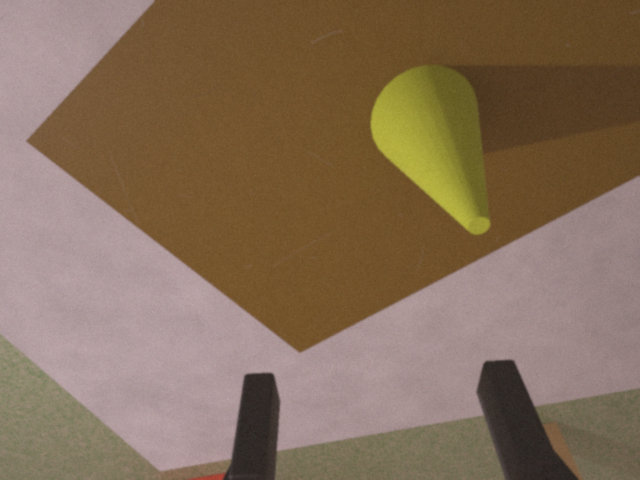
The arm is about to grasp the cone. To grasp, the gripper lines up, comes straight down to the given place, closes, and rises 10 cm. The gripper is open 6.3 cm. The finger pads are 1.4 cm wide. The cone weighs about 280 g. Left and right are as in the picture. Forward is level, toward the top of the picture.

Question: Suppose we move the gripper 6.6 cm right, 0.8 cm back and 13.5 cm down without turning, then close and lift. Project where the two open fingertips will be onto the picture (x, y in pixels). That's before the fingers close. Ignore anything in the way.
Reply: (409, 189) and (520, 181)

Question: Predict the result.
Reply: It's held firmly, and lifts cleanly.
